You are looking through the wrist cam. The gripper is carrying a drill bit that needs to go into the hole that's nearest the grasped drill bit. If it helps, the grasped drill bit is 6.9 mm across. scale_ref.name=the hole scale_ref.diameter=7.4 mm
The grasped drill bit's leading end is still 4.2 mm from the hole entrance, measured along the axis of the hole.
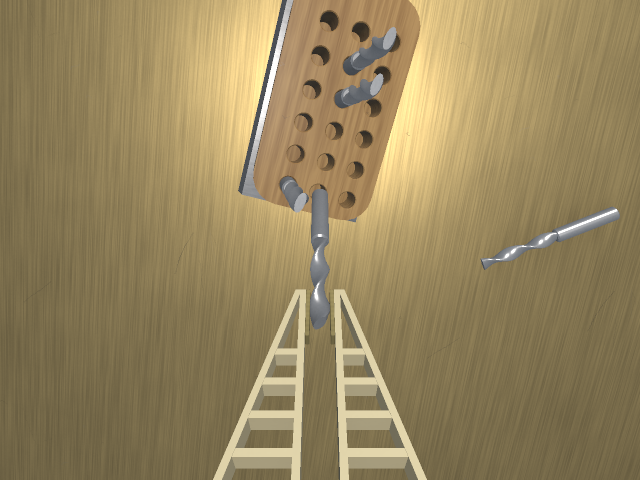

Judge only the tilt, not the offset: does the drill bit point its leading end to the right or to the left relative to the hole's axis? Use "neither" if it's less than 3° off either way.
right
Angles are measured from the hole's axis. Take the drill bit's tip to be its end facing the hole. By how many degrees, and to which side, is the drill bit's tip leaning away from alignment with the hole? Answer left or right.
7 degrees, right
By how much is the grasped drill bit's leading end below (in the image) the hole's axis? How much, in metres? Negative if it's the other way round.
0.0001
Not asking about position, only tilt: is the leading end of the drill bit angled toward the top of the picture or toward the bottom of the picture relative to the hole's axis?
up
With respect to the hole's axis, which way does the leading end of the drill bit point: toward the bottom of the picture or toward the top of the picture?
up
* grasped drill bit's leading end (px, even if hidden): (319, 194)
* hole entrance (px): (318, 192)
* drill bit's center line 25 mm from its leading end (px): (319, 232)
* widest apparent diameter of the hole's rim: 17 px
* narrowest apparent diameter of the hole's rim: 17 px
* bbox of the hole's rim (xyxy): [309, 184, 326, 201]
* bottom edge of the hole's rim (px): (318, 201)
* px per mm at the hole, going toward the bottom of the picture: 2.3
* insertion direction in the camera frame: [-0.15, -0.23, 0.96]
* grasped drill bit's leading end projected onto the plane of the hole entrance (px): (318, 193)
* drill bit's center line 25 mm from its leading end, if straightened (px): (329, 203)
